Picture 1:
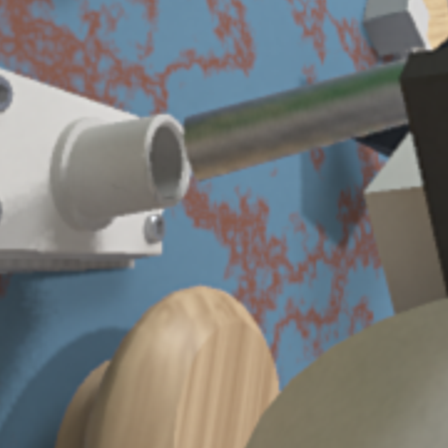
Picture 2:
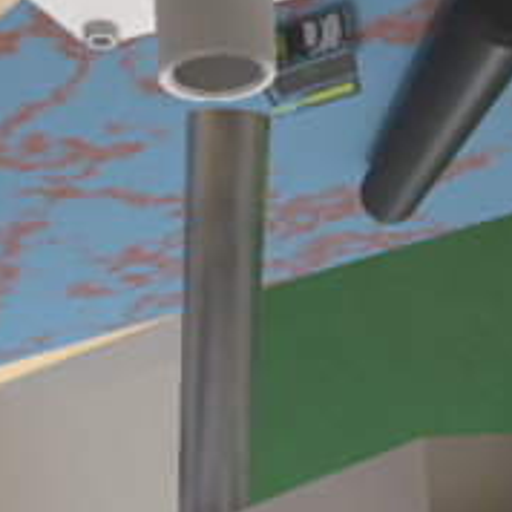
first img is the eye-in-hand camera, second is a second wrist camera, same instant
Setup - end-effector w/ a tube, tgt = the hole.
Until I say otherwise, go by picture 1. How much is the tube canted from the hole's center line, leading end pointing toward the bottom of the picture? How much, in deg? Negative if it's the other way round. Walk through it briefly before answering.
Leading end at (194,148)
30 mm back along its center line: (341,108)
If it were straight, that would be at (340,122)
The difference has a component of 14.5 px toward the top of the picture
At about 4.77 px/mm, that's 14.5 / 4.77 = 3.0 mm
Its back end leans asin(3.0 / 30) = 6° that way, so its leading end points toward the bottom of the picture
Answer: +6
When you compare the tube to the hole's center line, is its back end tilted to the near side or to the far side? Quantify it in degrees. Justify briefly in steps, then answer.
If it were straight, the tube would be seen about 66° from end-on
It's seen about 76° from end-on
Its back end leans 76 - 66 = 10° to the far side, so its leading end points to the near side
Answer: far side, 10°
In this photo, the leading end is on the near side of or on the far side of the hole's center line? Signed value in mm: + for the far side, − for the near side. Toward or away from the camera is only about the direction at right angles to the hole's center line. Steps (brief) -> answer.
Picture 1: leading end at (194,148), hole at (169,159)
Picture 2: leading end at (228,116), hole at (217,78)
Let g be the gap along the axis, d the offset away from picture 1's camera, and s the offset downward in picture 1
s ≈ -1.4 mm
In picture 1 it looks 4.7 mm out along the axis: 0.9 g + 0.43 d = 4.7
In picture 2 it looks 1.5 mm across the axis (right is positive): -0.83 d - 0.56 s = 1.5
Solving: g = 5.6 mm, d = -0.9 mm
Answer: -0.9
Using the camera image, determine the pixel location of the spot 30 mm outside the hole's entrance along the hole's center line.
(315,134)
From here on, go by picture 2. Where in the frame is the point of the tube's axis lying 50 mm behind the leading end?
(217,424)
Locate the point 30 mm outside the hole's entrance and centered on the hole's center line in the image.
(226,272)
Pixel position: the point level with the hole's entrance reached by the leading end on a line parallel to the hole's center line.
(226,79)
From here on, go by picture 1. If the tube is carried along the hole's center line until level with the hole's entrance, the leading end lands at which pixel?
(167,153)
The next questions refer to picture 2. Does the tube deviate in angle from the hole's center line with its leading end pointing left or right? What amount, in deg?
right, 5°
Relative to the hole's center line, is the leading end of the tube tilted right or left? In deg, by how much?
right, 5°
